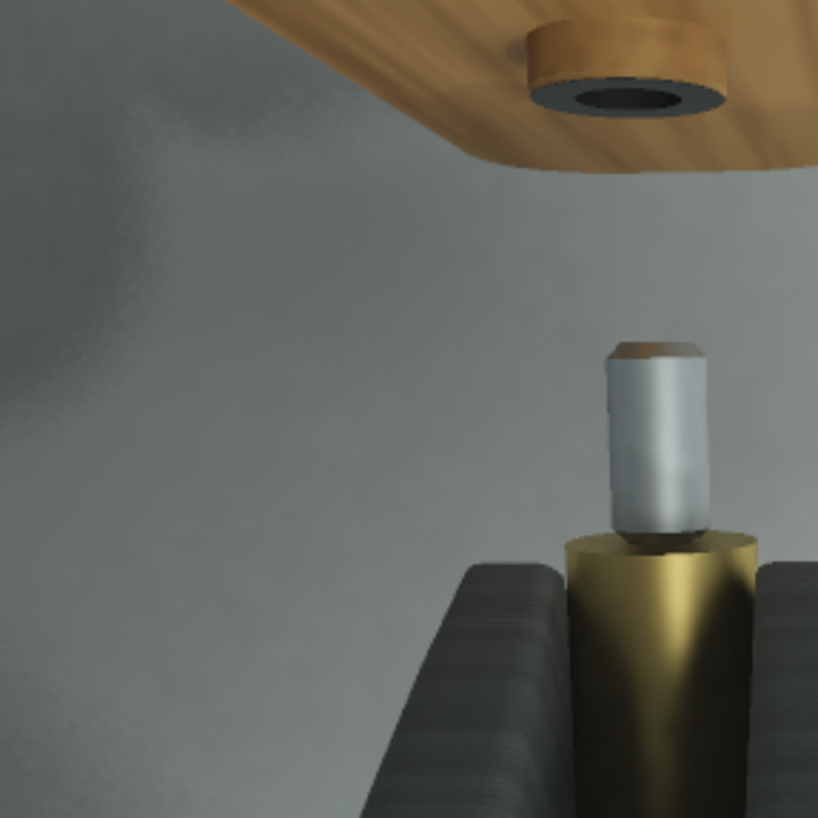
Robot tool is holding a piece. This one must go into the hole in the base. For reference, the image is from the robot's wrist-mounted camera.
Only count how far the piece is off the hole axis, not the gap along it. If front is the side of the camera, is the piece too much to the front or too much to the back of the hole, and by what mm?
Too much to the front, 5.5 mm.
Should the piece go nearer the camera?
No
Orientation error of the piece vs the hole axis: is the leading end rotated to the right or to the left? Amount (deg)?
1 deg left
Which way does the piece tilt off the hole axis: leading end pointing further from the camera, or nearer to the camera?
nearer
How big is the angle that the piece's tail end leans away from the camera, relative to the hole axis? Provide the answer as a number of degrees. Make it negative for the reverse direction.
3
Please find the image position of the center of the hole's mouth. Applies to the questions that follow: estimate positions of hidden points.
(628, 98)
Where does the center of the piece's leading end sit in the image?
(655, 342)
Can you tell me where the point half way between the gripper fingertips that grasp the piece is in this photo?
(667, 622)
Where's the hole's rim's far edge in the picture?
(629, 109)
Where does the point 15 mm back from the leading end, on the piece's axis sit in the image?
(664, 611)
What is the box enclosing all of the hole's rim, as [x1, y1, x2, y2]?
[574, 87, 681, 109]
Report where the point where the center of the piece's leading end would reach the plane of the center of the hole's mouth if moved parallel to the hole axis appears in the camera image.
(650, 77)
